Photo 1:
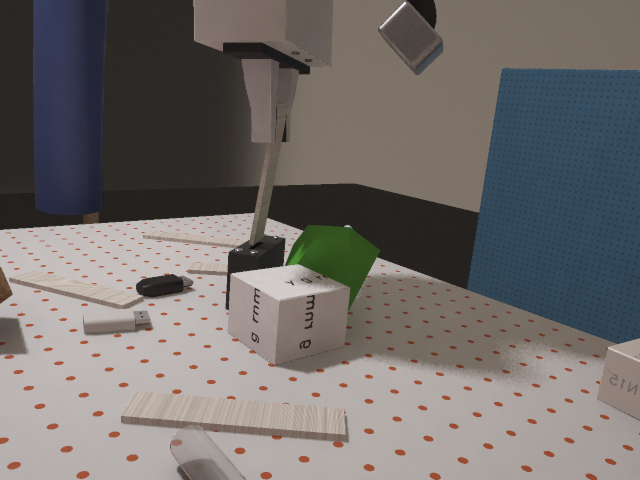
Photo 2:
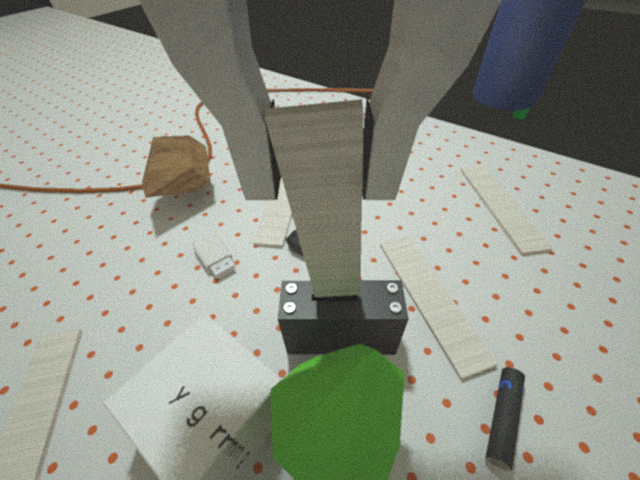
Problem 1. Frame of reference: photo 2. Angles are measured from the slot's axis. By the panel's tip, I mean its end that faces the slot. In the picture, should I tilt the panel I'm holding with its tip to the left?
Yes
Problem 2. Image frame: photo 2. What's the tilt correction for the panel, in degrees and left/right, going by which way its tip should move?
3.5° left
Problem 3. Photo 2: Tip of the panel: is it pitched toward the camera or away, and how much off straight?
Away, 8.2°
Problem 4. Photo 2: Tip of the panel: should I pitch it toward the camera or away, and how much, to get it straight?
Toward, 8.2°
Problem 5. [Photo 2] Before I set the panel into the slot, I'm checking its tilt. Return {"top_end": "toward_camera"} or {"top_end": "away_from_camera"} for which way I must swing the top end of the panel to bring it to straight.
{"top_end": "away_from_camera"}
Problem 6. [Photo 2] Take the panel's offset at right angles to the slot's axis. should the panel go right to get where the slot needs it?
no
